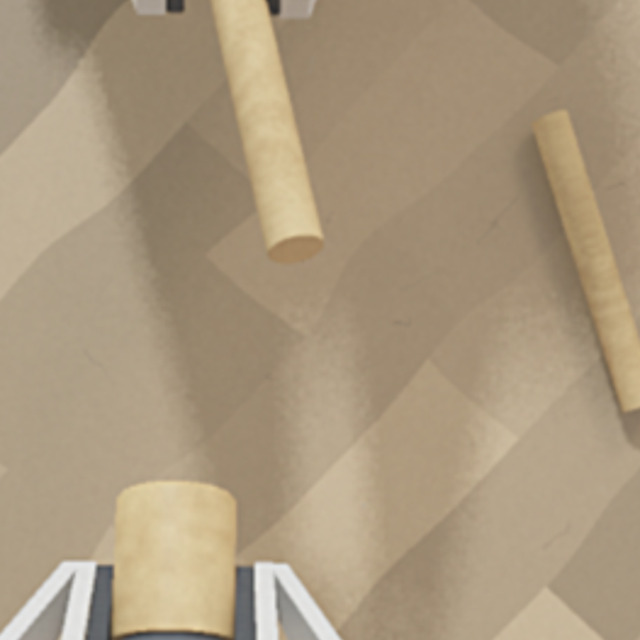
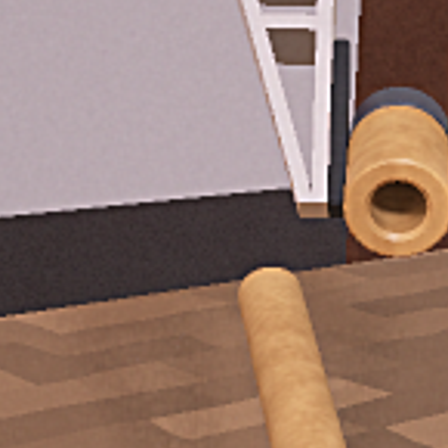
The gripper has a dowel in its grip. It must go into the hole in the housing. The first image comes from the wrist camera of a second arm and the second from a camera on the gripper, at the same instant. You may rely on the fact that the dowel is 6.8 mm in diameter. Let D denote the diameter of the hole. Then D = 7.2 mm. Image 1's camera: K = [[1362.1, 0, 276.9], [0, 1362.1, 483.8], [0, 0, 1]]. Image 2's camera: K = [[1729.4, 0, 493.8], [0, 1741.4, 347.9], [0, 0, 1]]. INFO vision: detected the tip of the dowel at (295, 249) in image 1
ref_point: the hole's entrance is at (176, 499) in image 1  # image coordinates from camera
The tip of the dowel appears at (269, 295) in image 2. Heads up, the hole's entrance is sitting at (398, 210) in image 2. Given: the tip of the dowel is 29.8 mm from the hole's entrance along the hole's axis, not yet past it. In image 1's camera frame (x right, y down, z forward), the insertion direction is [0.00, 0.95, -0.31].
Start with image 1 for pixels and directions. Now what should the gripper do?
Tilt the dowel's back end 11° right, pivoting on its tip. Move the dowel 13.7 mm left and 4.2 mm to the far side. Then guide it straight in.
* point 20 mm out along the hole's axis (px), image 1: (180, 338)
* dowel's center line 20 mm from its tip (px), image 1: (262, 107)
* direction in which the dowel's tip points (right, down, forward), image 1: [0.20, 0.93, -0.31]
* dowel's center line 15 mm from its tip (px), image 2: (288, 370)
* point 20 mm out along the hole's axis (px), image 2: (396, 289)
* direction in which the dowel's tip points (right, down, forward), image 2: [-0.23, -0.53, 0.82]
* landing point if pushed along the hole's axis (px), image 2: (287, 174)
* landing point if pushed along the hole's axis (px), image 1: (297, 488)
